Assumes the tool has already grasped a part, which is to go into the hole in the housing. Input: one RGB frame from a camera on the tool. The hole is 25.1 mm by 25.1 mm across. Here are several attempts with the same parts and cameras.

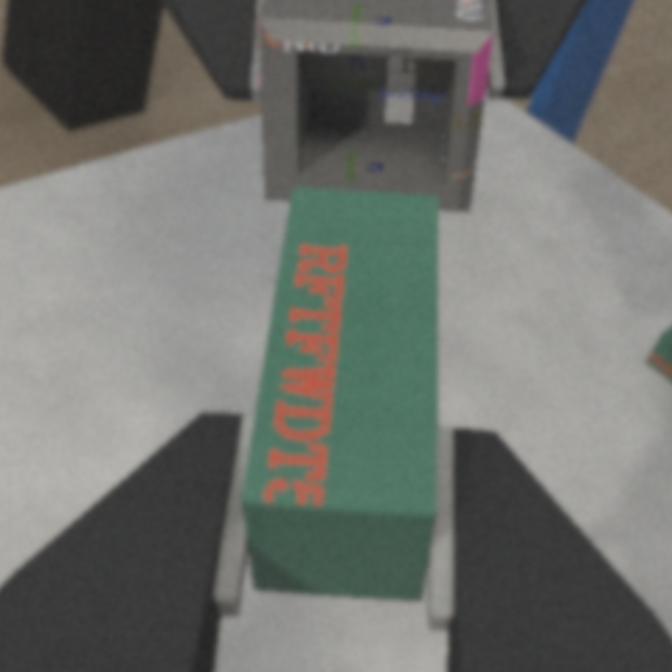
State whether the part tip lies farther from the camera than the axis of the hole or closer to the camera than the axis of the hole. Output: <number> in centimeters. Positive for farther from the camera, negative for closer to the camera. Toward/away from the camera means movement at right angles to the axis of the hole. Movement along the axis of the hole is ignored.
0.00
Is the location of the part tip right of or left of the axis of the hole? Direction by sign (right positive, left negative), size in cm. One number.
0.00
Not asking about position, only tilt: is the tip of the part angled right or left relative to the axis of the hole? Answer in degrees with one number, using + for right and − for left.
0.0
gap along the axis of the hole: 2.96 cm

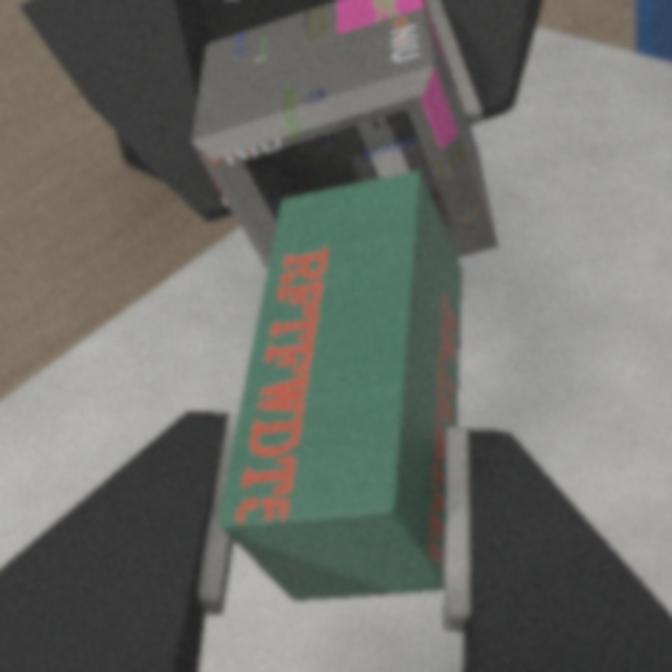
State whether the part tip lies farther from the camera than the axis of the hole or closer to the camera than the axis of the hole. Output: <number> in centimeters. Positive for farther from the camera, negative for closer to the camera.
-0.30
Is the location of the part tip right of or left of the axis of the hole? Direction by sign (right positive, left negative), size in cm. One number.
0.29
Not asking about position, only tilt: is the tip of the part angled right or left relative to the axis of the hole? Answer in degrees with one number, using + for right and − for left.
7.6
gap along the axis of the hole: 1.14 cm

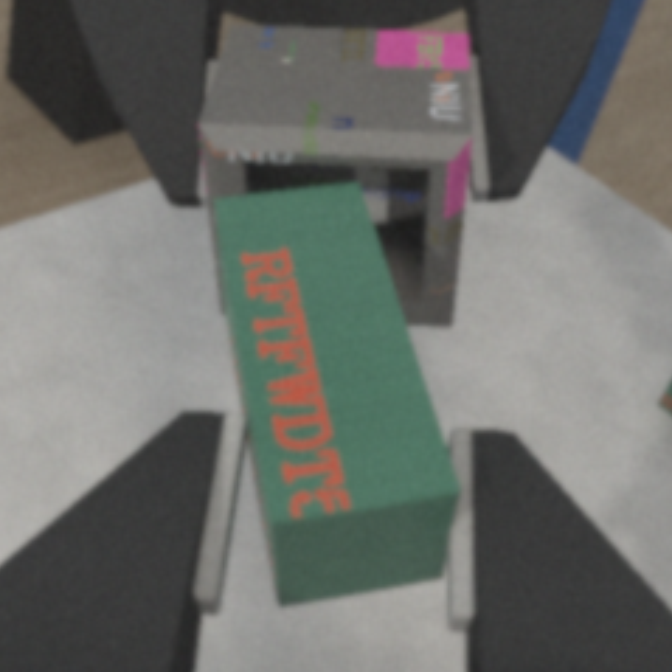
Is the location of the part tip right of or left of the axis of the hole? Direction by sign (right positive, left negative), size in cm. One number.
-0.67
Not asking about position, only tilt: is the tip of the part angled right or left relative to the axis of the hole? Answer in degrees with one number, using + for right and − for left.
-15.5
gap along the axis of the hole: 0.28 cm

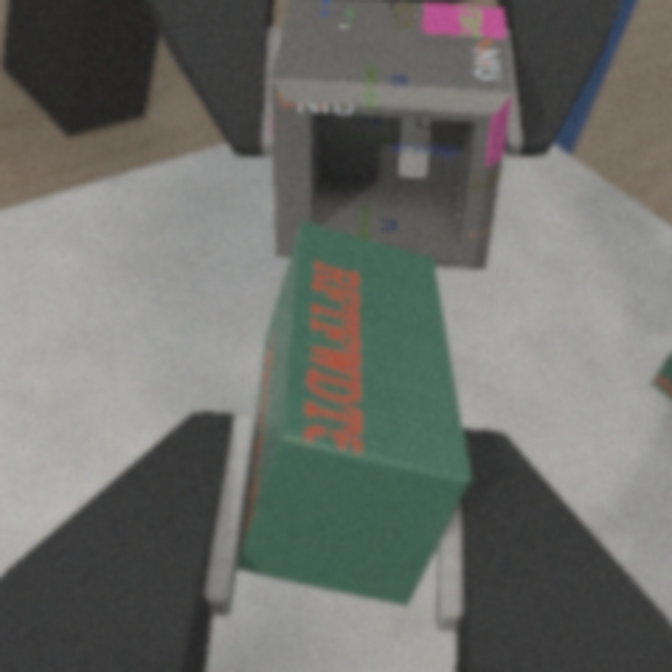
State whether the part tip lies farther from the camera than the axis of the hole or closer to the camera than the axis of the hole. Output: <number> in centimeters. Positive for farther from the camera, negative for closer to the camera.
0.42
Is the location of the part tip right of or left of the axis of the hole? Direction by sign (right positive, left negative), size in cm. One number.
-0.48
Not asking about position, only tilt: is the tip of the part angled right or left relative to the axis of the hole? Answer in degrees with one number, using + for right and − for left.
-3.1
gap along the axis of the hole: 2.20 cm

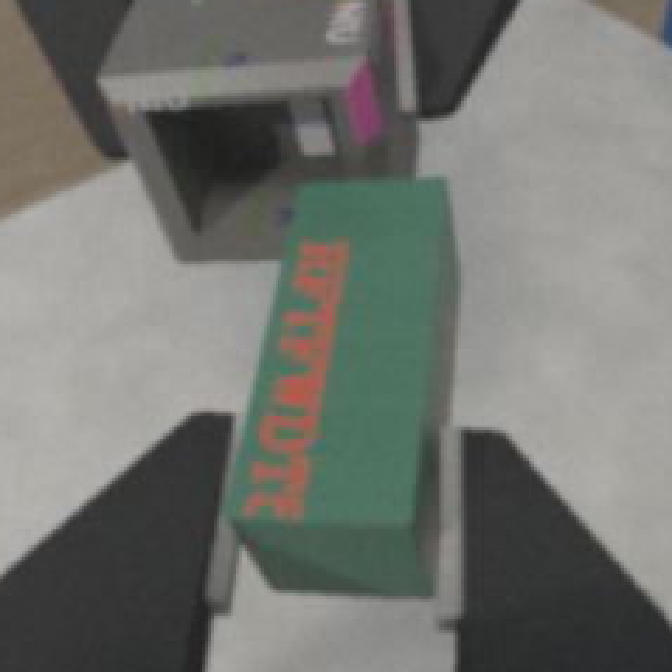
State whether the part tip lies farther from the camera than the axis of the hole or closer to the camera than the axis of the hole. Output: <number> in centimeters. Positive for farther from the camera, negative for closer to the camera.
0.38
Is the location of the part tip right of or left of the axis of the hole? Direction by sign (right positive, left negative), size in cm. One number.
1.86
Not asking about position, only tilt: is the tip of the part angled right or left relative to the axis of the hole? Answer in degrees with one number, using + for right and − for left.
1.1
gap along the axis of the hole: 0.21 cm

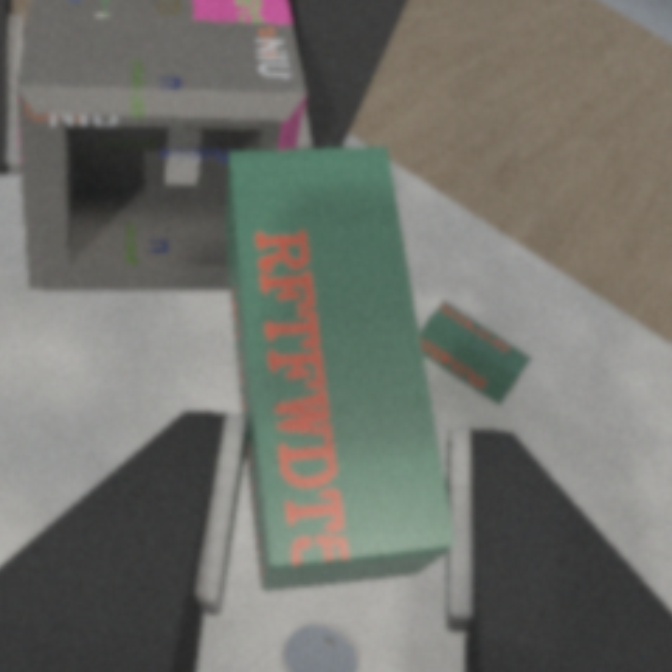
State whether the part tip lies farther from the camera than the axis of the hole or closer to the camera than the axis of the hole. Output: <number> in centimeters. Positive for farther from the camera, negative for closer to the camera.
-0.23
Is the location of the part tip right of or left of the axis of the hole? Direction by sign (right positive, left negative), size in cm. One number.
1.88
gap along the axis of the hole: 0.30 cm

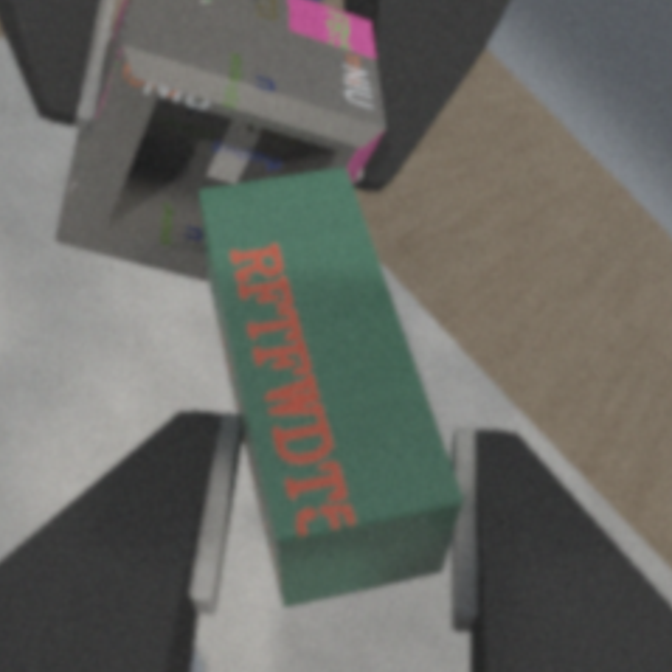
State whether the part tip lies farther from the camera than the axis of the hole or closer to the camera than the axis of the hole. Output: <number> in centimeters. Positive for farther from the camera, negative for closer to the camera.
0.31
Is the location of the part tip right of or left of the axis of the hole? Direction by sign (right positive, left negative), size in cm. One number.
0.78
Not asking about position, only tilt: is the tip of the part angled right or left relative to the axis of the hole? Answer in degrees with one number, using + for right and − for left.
-10.7
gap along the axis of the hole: 0.37 cm

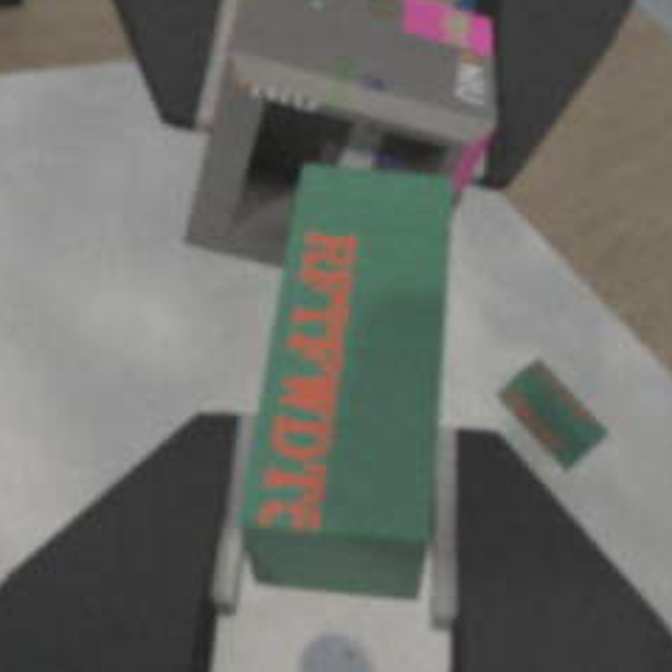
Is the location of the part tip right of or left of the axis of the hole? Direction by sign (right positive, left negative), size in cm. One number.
0.63
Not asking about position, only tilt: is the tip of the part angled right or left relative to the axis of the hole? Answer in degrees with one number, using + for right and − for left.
1.4
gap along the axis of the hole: 0.45 cm
